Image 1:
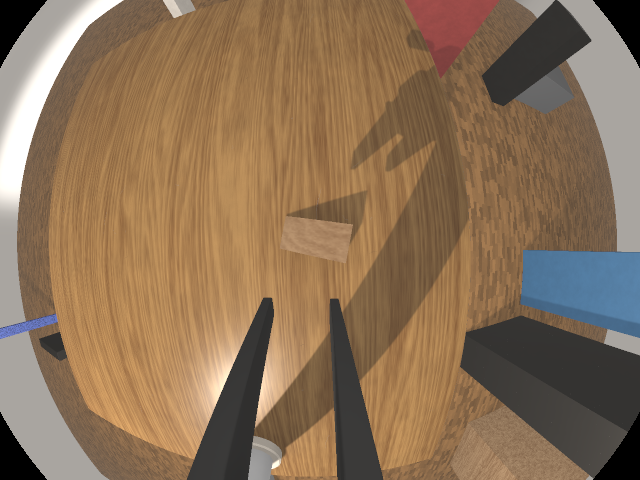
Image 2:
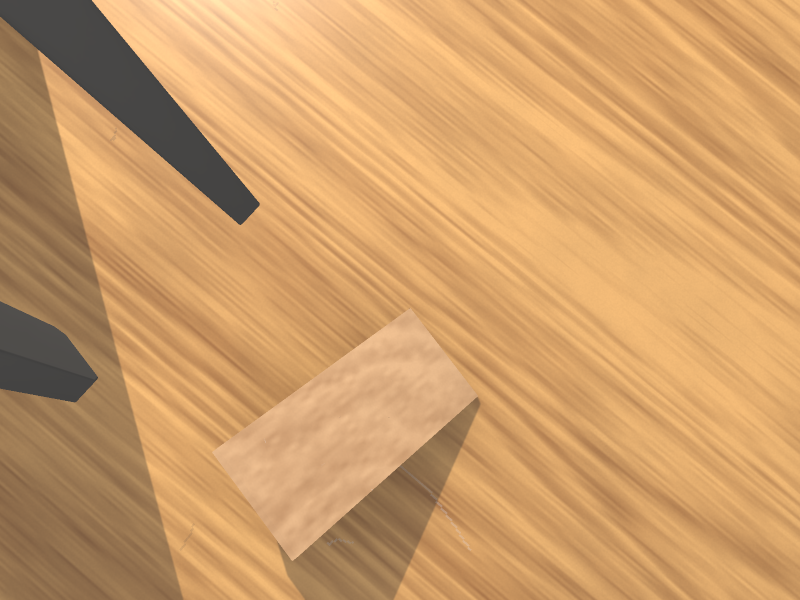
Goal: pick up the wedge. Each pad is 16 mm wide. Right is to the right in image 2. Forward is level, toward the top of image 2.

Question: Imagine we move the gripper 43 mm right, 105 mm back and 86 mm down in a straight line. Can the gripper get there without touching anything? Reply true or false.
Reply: true
